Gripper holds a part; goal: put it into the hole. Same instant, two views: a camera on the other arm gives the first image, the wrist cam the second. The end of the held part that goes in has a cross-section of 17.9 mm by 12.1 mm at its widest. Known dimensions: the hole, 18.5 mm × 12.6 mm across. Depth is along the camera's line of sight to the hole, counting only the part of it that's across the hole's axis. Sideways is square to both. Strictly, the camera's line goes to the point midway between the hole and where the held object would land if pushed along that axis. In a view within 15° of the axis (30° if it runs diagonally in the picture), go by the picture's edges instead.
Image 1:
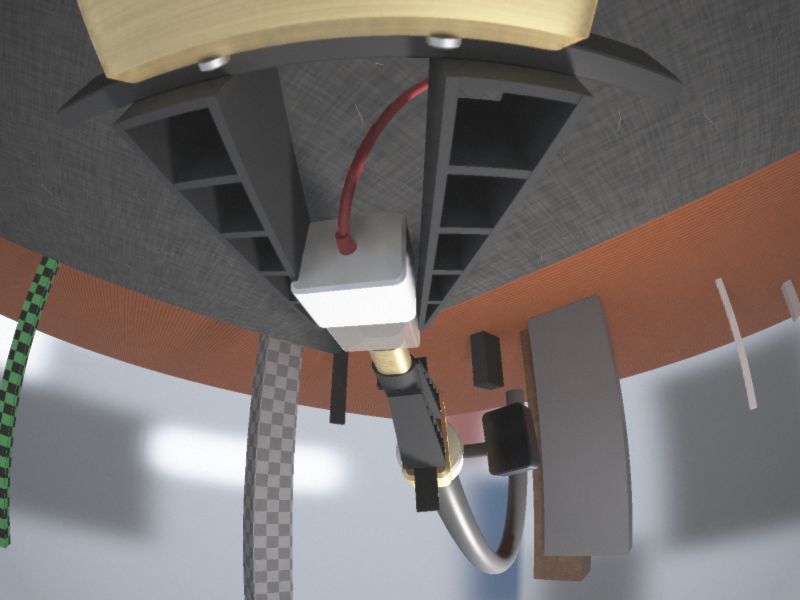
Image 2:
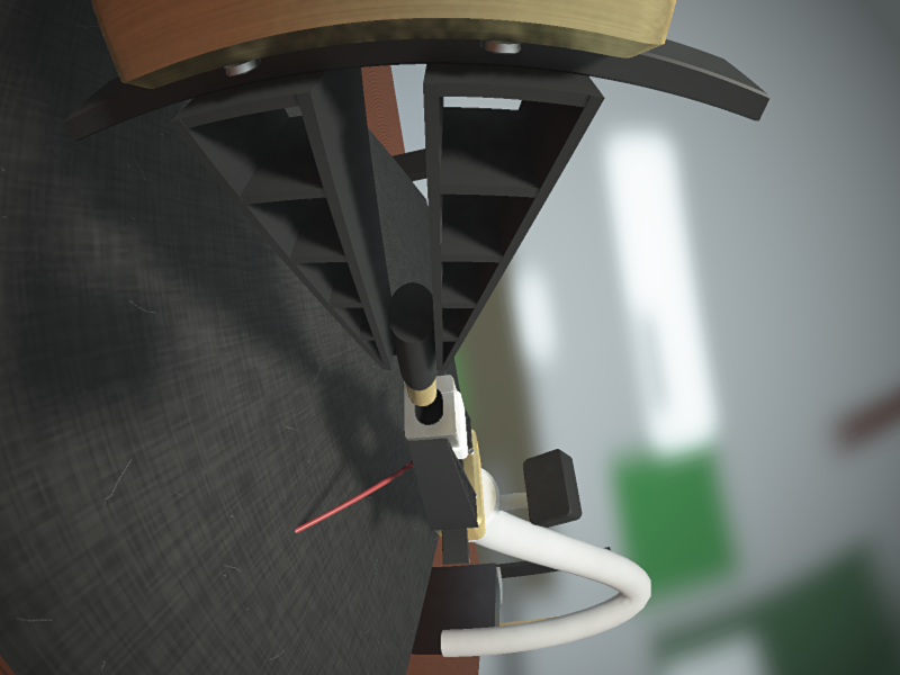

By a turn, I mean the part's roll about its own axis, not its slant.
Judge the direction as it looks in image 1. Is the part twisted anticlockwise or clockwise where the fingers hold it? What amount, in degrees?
clockwise, 4°
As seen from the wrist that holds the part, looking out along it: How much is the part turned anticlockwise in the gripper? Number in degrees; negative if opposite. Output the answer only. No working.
4
